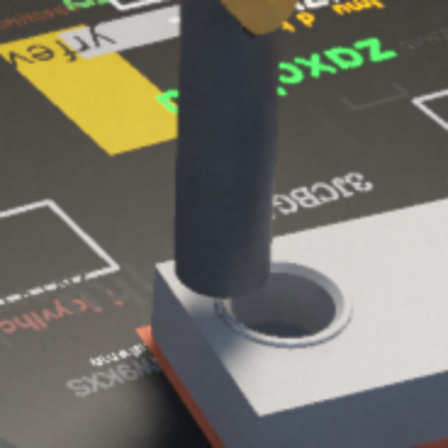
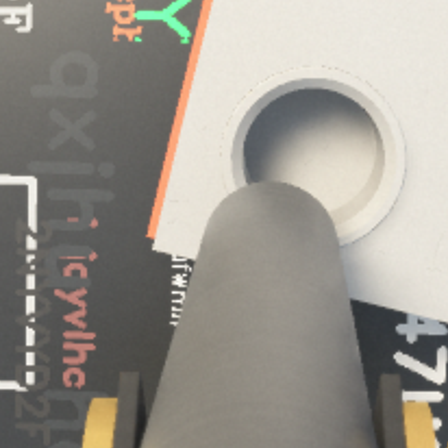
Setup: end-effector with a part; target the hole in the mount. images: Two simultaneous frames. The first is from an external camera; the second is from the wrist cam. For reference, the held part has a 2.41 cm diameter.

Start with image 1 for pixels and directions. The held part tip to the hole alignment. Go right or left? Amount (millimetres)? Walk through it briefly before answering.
Tip at (222, 267), hole at (283, 299)
Gap along the axis ≈ 11.0 mm
Pushed straight in, it lands at (219, 302)
Its miss has a component of 63.7 px left
Scale that way ≈ 4.02 px/mm
Offset = 63.7 / 4.02 = 15.8 mm
Answer: 15.8 mm right
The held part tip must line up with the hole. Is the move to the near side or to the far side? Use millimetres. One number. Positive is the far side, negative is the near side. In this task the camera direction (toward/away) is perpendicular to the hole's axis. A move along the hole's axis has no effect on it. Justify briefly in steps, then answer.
Tip at (222, 267), hole at (283, 299)
Gap along the axis ≈ 11.0 mm
Pushed straight in, it lands at (219, 302)
Its miss has a component of 9.6 px to the near side
Scale that way ≈ 2.51 px/mm
Offset = 9.6 / 2.51 = 3.8 mm
Answer: 3.8
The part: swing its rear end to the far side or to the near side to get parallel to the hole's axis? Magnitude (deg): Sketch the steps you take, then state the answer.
If it were straight, the part would be seen about 52° from end-on
It's seen about 51° from end-on
Its rear end leans 52 - 51 = 1° to the near side, so its tip points to the far side
Answer: 1 degree to the far side
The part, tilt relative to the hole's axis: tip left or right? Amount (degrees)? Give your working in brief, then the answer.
Tip at (222, 267)
50 mm back along its center line: (227, 105)
If it were straight, that would be at (236, 104)
The difference has a component of 8.7 px left
At about 4.22 px/mm, that's 8.7 / 4.22 = 2.1 mm
Its rear end leans asin(2.1 / 50) = 2° that way, so its tip points right
Answer: 2 degrees right
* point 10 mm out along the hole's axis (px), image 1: (286, 268)
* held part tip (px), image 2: (270, 247)
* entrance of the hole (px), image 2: (314, 160)
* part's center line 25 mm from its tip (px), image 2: (268, 287)
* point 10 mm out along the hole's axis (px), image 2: (316, 167)
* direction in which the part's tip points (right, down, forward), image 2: [0.02, -0.30, 0.95]
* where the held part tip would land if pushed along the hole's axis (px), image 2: (270, 235)
